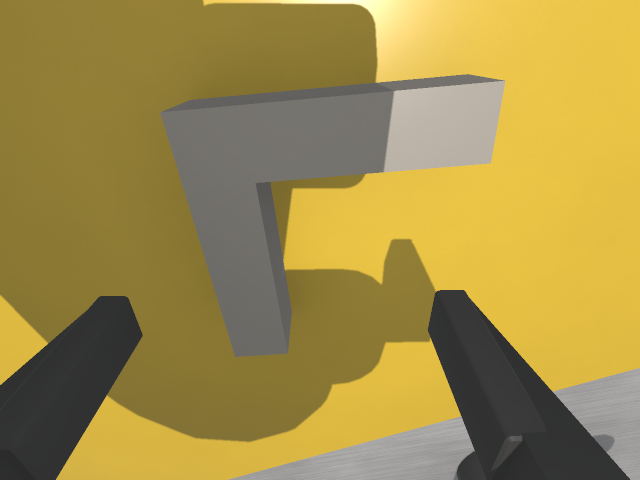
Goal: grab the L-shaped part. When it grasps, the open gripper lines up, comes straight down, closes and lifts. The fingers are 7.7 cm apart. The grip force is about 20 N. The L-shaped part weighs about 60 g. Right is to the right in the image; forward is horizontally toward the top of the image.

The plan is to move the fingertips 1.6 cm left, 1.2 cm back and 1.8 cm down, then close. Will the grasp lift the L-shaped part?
No.
